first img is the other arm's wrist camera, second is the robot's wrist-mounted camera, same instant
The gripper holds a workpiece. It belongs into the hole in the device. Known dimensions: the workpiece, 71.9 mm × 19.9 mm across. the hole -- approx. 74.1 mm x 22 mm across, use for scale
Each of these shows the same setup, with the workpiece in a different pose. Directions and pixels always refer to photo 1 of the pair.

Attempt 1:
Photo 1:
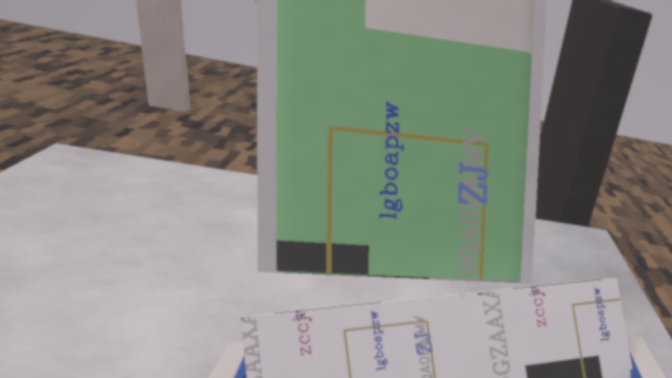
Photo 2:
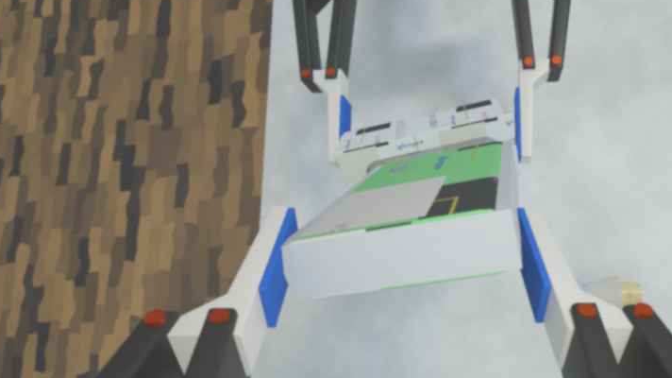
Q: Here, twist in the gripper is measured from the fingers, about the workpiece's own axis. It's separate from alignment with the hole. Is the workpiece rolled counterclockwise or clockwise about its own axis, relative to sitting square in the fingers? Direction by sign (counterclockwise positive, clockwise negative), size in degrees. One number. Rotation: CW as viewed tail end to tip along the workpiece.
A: +14
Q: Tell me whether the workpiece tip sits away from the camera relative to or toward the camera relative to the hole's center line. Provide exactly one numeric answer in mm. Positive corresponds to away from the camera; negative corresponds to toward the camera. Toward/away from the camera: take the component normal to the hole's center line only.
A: -2
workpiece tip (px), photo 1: [401, 277]

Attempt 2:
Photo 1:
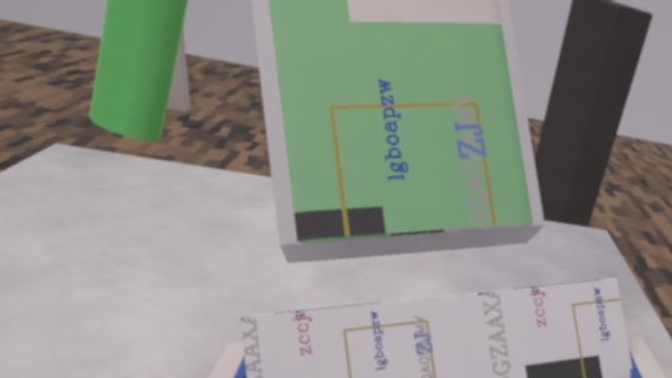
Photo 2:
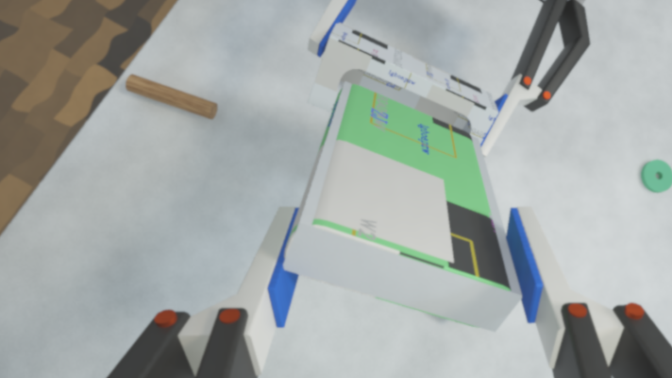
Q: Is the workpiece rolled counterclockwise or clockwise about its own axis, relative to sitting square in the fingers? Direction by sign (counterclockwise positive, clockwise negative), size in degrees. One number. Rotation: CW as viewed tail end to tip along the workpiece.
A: -24
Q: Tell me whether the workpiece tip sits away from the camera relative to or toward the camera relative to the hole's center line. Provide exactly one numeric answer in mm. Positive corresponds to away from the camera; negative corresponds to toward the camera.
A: 0
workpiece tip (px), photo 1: [417, 243]

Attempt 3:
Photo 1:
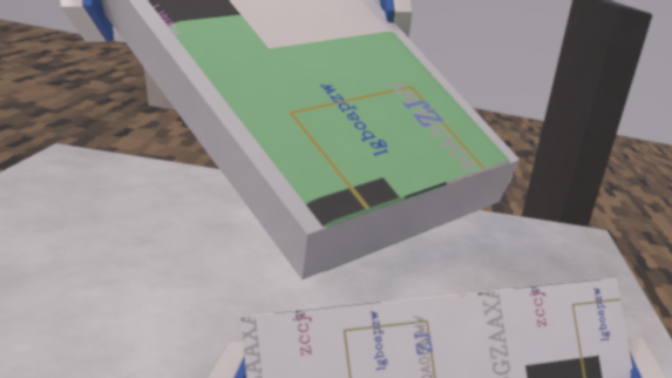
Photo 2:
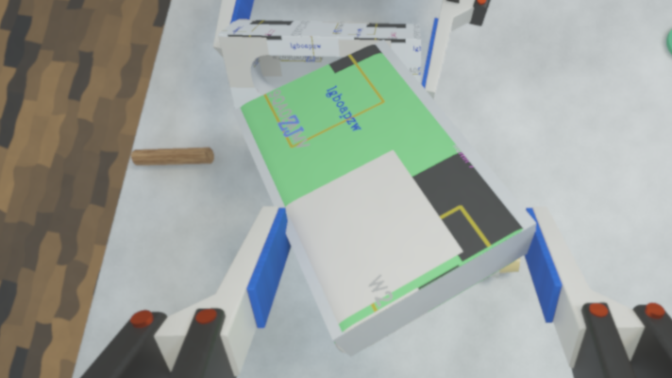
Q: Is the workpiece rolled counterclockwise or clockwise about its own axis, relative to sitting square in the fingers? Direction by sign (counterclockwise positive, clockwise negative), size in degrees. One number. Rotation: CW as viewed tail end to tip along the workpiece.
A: +12
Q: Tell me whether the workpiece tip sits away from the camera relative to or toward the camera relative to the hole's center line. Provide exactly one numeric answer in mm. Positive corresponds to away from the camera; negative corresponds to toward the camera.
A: -4
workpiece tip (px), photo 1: [420, 214]
